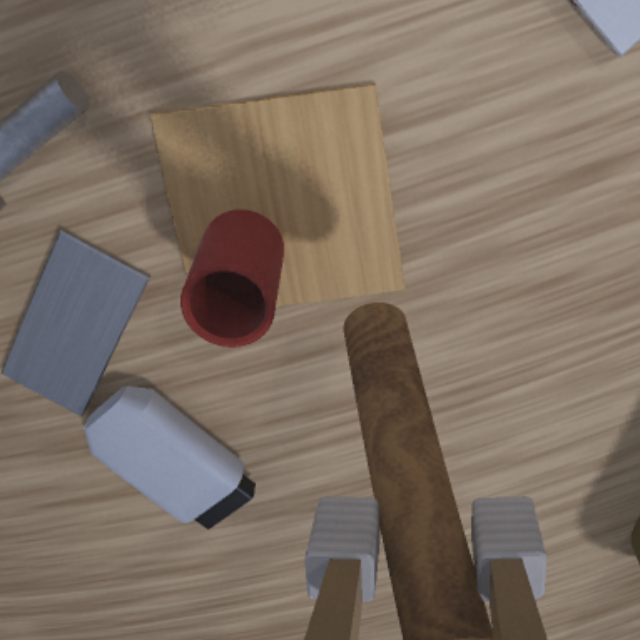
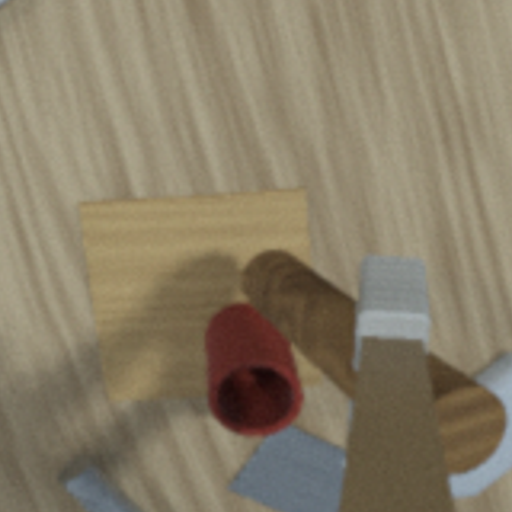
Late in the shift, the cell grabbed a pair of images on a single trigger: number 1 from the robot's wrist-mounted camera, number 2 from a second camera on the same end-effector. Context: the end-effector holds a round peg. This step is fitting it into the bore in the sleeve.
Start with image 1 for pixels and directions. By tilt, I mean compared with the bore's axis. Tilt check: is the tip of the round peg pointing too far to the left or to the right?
left
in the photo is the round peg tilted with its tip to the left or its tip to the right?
left
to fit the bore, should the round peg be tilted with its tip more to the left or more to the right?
right
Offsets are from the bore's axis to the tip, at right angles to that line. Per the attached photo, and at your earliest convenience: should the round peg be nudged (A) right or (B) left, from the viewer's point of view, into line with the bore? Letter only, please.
B
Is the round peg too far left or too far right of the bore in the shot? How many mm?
Right, 31.4 mm
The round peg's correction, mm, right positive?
-31.4 mm
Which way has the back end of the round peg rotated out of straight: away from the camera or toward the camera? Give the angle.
Away from the camera, 12°
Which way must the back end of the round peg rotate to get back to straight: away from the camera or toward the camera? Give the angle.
Toward the camera, 12°
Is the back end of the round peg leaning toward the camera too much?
No
